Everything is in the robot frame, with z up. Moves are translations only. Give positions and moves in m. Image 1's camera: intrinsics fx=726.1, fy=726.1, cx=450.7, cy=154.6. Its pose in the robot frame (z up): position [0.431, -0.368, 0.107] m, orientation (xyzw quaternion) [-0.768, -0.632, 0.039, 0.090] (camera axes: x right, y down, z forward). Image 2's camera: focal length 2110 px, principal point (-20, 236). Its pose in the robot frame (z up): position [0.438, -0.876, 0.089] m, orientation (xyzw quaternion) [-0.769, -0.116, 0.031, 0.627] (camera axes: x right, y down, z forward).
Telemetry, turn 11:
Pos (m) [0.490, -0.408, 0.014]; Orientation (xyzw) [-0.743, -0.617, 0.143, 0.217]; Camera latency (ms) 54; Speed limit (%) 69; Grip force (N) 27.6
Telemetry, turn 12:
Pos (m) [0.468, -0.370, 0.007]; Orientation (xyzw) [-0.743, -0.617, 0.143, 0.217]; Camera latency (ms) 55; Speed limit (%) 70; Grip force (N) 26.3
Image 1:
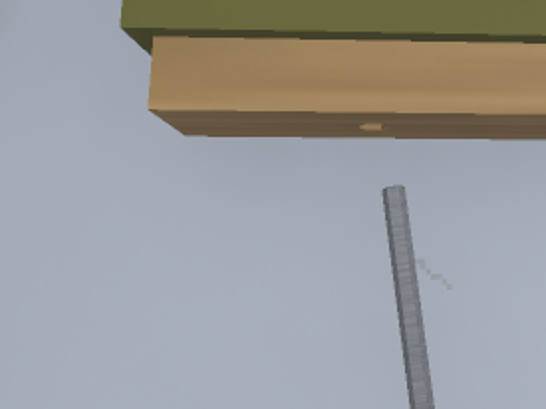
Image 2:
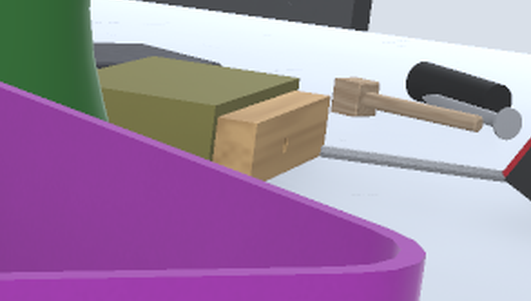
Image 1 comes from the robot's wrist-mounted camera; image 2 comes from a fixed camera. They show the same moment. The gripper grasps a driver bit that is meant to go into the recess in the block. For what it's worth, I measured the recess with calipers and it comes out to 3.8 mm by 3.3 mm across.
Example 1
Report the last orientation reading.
[-0.743, -0.617, 0.143, 0.217]
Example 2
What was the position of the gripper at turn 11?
[0.490, -0.408, 0.014]
